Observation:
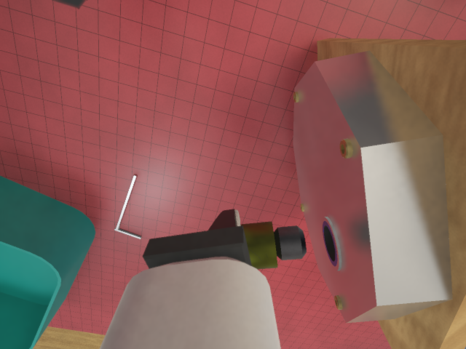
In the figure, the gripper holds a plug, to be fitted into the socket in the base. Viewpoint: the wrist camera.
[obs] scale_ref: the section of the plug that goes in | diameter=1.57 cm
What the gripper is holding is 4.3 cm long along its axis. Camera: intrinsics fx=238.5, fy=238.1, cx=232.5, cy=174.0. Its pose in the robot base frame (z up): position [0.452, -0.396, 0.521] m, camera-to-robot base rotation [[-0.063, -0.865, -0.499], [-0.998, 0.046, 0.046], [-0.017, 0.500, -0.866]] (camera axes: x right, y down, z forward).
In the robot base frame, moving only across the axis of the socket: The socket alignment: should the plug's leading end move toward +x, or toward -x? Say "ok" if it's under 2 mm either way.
ok

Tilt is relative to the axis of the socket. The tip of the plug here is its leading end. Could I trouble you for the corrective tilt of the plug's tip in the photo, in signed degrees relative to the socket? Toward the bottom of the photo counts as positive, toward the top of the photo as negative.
-2°

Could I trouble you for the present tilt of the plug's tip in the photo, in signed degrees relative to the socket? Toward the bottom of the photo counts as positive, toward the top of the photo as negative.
+2°

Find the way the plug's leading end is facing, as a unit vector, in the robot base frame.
[0.10, -0.99, 0.03]

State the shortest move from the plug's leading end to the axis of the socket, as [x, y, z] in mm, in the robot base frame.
[0.6, 0.1, 3.4]

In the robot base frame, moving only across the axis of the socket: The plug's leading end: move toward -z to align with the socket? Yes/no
no

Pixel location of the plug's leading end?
[303, 241]

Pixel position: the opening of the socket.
[329, 243]

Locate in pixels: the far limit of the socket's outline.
[325, 243]

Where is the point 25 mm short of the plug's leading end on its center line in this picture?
[252, 245]

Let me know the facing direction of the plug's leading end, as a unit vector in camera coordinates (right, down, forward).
[0.99, -0.12, -0.12]

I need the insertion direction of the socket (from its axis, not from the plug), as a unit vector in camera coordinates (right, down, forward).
[0.98, -0.15, -0.11]

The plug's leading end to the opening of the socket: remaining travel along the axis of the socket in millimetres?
10.9 mm

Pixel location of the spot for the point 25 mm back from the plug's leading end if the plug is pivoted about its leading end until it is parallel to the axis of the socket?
[252, 247]

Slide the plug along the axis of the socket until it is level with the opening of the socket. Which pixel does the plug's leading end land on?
[327, 238]

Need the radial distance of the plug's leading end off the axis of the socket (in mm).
3.4 mm
